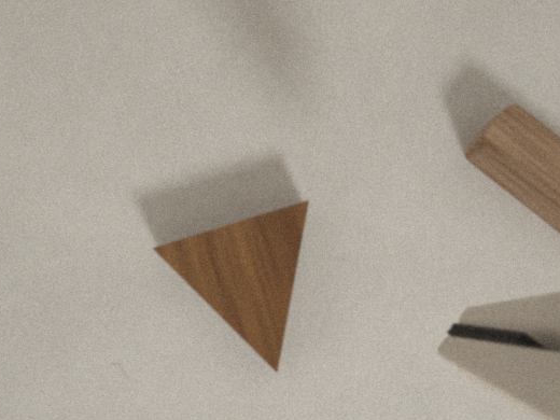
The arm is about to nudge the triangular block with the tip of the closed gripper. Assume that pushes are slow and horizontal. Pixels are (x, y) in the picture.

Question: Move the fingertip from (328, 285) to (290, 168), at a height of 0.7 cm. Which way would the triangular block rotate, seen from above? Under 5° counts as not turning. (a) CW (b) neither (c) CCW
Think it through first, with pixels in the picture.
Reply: In the picture, it goes mostly up.
The center of mass is at (246, 273).
The push's line passes right of the center of mass.
Pushing up, right of the center of mass, turns it counterclockwise.
Answer: c
